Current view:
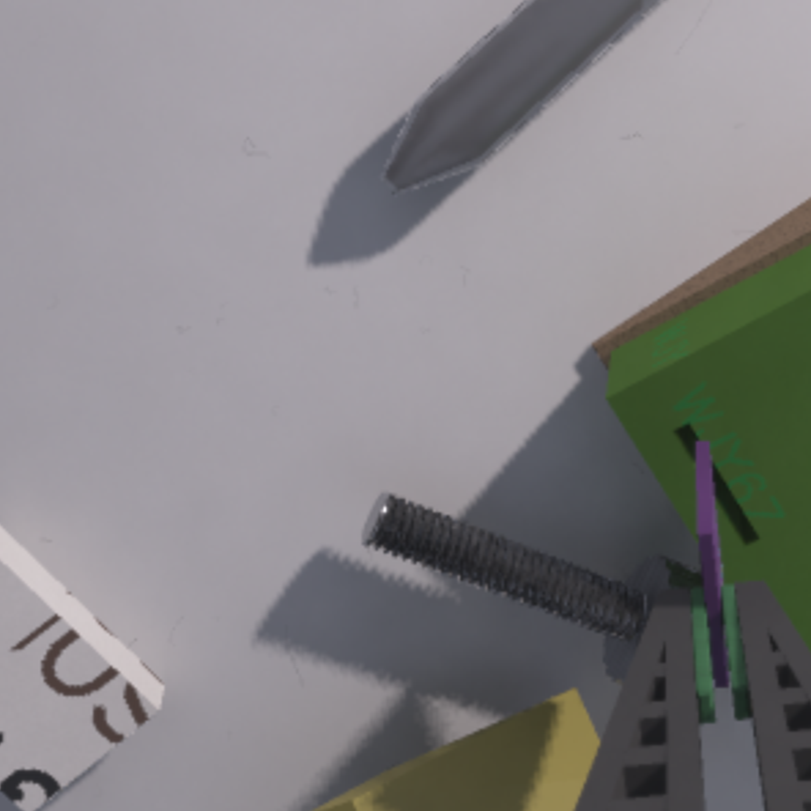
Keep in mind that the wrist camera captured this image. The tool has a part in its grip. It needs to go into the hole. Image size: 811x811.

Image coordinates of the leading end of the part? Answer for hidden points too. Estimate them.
[709, 509]

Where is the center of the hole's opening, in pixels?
[717, 486]

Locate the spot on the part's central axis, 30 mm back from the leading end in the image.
[713, 605]

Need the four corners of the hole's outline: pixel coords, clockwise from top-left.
[672, 431], [688, 422], [760, 539], [744, 546]

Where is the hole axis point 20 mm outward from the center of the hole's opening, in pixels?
[722, 546]

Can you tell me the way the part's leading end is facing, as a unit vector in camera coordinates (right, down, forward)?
[0.00, -0.32, 0.95]

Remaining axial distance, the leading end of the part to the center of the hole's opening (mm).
8.9 mm

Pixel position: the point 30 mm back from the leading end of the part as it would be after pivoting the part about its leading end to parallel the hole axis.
[716, 612]

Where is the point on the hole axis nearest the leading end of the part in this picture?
[719, 511]

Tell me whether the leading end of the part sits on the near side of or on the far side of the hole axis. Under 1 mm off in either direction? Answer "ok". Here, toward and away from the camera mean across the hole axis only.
ok

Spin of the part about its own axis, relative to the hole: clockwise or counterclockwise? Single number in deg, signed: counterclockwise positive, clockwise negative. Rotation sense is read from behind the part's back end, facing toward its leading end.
-24

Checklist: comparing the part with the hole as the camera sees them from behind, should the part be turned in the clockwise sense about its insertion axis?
No

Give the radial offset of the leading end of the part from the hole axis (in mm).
1.7 mm
